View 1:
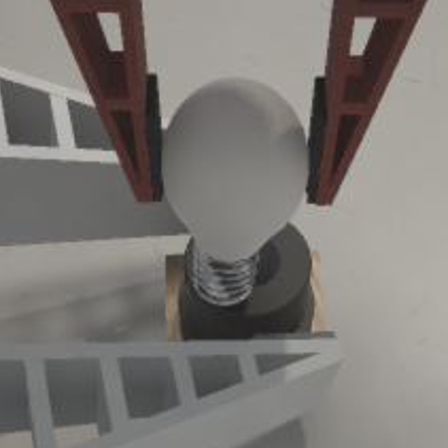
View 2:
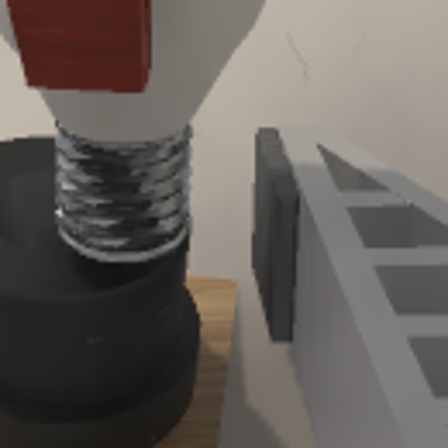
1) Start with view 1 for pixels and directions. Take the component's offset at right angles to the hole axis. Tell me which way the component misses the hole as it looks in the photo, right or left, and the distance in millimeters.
Left, 4.8 millimeters
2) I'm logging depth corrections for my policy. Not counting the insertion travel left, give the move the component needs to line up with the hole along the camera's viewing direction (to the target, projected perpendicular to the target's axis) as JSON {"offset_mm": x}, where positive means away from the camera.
{"offset_mm": 7.3}
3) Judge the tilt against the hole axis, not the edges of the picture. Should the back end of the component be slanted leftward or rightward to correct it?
It should be slanted leftward.
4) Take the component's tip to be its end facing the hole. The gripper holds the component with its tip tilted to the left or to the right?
The tip is tilted to the left.
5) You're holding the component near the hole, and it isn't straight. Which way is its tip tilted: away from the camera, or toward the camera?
toward
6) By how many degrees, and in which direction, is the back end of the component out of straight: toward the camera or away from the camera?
4°, away from the camera
